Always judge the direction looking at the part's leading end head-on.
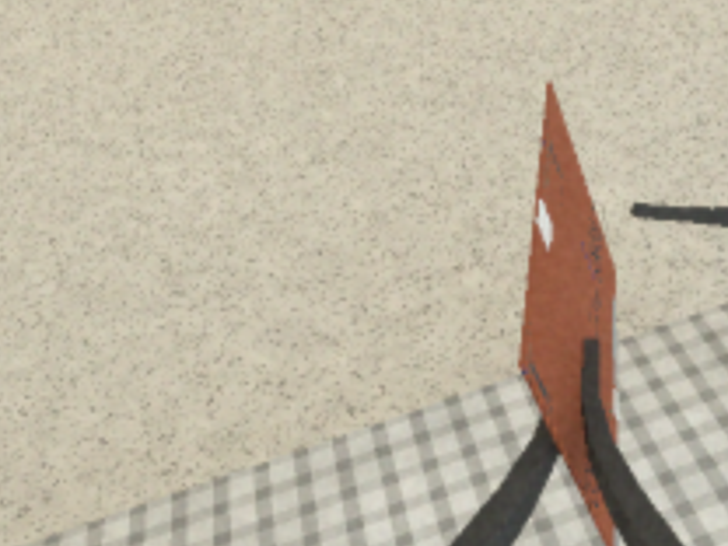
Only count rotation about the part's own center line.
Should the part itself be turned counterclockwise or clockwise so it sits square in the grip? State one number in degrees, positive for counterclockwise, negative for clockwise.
15.4
